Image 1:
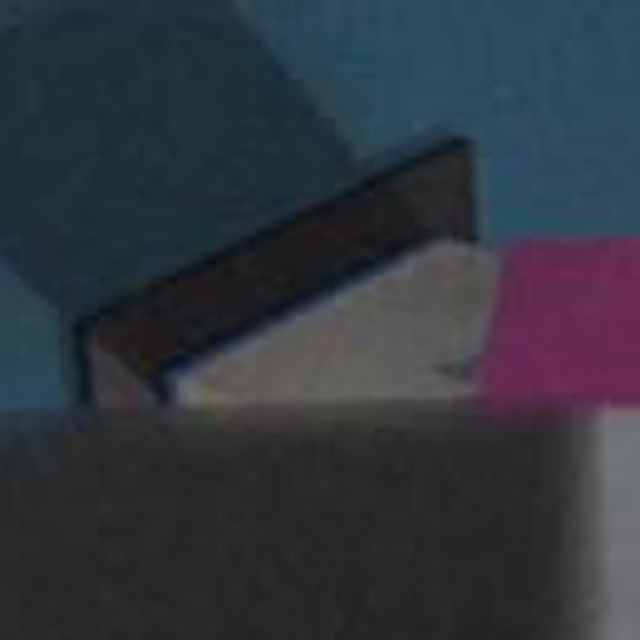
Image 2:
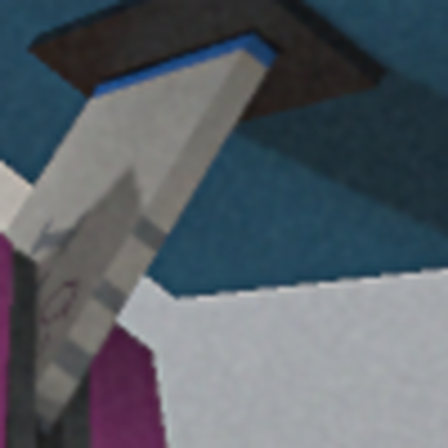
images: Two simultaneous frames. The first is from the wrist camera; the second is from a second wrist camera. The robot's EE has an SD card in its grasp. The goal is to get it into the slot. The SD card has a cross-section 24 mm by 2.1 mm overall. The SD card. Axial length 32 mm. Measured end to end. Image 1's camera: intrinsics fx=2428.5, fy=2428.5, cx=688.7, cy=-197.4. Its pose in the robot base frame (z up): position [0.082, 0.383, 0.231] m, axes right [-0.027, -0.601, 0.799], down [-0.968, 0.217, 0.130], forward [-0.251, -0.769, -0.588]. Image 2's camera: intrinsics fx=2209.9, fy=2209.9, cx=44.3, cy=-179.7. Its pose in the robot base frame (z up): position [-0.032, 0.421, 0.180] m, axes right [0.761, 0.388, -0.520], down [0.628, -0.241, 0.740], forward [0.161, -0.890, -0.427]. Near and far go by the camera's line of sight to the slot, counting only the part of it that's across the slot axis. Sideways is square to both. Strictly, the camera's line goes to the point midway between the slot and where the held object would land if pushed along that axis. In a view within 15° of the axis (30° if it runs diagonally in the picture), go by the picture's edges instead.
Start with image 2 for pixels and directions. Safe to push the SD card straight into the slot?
Yes. It's lined up and straight, so push it straight in.
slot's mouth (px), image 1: (302, 312)
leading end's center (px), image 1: (306, 313)
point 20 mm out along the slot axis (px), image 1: (536, 396)
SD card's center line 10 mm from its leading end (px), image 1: (418, 354)
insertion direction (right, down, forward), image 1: [-0.80, -0.13, 0.59]
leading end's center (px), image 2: (183, 68)
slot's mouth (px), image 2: (186, 66)
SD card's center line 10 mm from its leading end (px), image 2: (110, 185)
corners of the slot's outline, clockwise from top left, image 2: (99, 79), (255, 27), (286, 52), (126, 101)
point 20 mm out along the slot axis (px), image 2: (36, 306)
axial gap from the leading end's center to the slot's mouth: 0 mm
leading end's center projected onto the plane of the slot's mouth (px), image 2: (184, 66)
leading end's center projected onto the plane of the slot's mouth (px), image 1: (304, 312)
